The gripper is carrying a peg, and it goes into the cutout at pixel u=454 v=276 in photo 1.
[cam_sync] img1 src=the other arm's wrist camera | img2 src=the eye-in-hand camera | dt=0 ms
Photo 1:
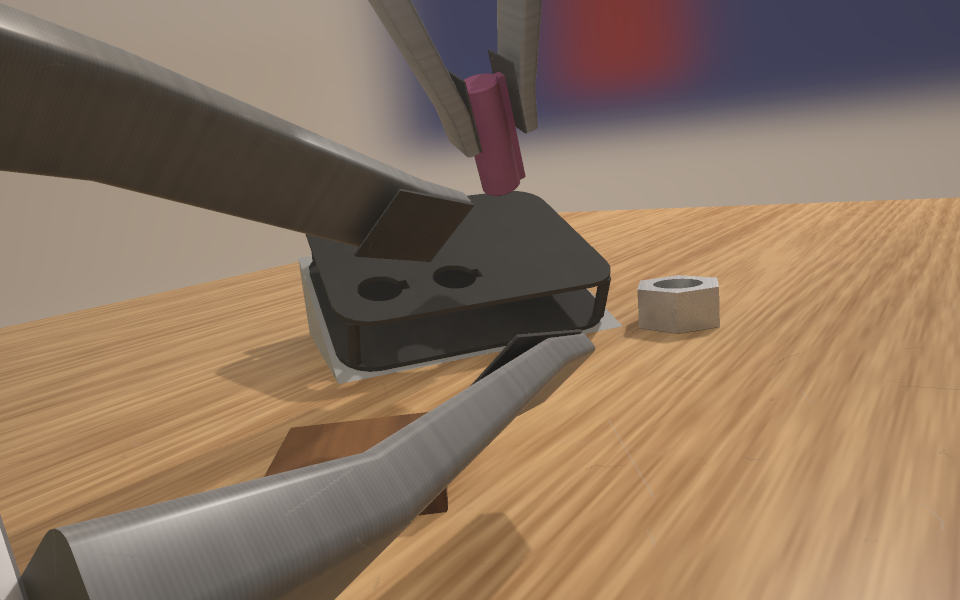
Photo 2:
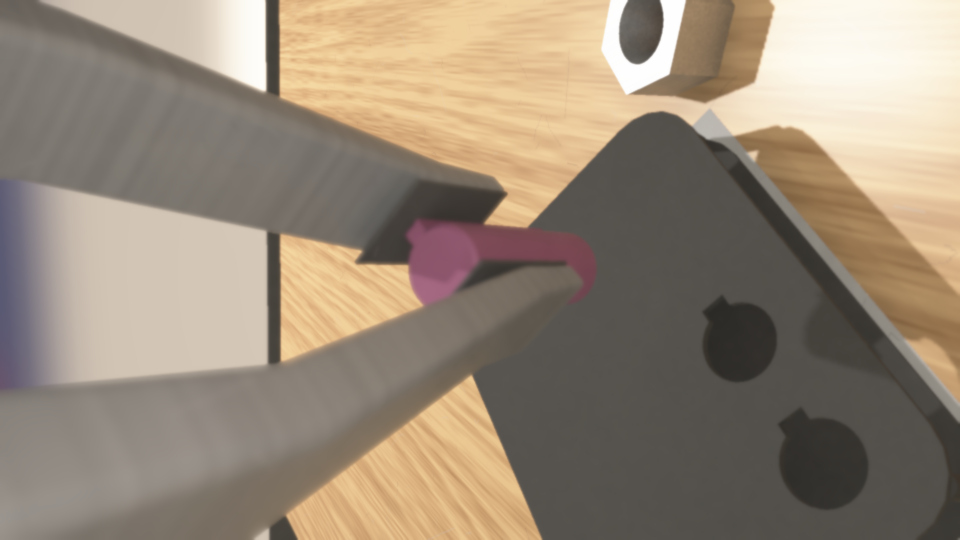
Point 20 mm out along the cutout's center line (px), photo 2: (689, 325)
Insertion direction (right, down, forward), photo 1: [-0.05, 0.83, 0.56]
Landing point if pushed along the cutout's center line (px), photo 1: (496, 253)
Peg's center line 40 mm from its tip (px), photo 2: (454, 268)

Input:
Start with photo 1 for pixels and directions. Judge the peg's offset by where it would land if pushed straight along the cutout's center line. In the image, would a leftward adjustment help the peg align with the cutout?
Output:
Yes

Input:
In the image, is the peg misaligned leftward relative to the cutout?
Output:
No
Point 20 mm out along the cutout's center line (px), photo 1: (456, 232)
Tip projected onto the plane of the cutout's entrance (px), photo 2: (648, 297)
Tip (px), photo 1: (501, 186)
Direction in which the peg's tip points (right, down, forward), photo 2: [0.57, 0.00, 0.82]
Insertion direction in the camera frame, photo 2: [0.70, 0.22, 0.68]

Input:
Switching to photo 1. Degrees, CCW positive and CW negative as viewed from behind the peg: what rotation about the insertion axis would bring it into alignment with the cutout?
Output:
-3°

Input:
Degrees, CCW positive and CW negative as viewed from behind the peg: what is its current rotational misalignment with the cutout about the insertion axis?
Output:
3°
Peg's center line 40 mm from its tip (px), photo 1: (479, 92)

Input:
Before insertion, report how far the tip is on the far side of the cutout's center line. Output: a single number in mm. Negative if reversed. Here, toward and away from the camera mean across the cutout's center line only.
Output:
20

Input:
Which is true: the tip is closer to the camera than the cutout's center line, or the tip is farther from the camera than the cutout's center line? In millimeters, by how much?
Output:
Farther, 20 mm
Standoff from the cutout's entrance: 31 mm

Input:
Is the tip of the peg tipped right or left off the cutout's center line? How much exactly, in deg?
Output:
Right, 16°

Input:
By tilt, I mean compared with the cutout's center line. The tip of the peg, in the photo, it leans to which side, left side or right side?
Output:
right

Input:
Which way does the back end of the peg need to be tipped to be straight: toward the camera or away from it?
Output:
The back end needs to be tipped away from the camera.
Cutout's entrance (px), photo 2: (738, 341)
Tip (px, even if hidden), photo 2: (565, 268)
